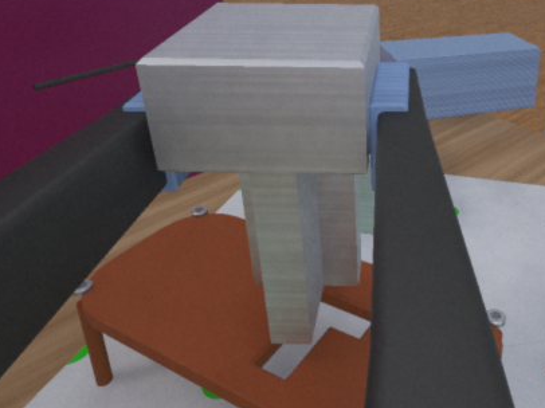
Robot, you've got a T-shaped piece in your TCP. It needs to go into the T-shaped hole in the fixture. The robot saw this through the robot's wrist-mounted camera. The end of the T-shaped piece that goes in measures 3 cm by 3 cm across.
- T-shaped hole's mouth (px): (304, 328)
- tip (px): (303, 301)
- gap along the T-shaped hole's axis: 8.5 mm
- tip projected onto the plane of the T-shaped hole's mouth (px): (304, 324)

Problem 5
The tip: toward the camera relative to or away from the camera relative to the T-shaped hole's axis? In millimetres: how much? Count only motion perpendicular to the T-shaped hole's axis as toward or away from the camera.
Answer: away, 1.4 mm

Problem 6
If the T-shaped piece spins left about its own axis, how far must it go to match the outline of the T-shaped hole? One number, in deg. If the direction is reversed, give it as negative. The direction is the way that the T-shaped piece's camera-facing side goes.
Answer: 26

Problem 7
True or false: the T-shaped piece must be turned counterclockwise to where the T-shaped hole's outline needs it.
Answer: False

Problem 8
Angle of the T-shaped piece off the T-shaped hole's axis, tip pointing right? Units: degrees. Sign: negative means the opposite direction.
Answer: 1

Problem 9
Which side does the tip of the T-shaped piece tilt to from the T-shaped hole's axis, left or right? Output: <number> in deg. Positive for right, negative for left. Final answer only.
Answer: 1

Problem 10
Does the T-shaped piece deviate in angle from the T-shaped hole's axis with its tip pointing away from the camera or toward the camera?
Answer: away

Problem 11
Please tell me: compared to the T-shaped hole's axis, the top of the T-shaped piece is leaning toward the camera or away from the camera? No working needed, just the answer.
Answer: toward
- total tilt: 4°
